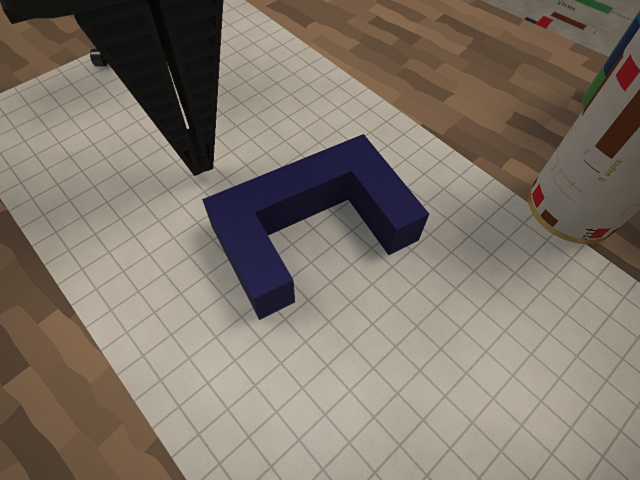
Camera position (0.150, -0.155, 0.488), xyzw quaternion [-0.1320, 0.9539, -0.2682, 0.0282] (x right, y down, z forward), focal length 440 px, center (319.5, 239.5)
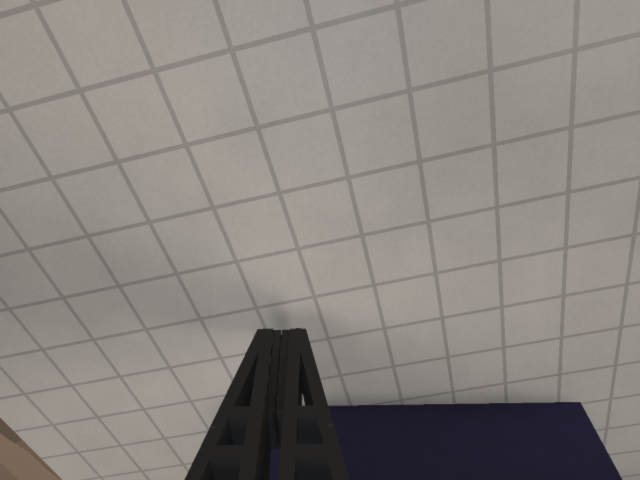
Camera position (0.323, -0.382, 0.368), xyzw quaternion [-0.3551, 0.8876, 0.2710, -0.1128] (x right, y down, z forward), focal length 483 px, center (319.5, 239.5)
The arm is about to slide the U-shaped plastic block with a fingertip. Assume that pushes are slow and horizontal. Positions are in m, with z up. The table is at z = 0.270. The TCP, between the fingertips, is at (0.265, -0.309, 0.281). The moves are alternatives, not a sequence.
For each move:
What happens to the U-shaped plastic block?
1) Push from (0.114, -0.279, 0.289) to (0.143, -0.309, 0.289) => It slides, and turns counterclockwise by about 15° (seen from above).
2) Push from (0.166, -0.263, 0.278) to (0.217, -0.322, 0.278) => It slides along with almost no turn.
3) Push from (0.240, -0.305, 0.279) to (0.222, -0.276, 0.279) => It slides, and turns counterclockwise by about 20° (seen from above).
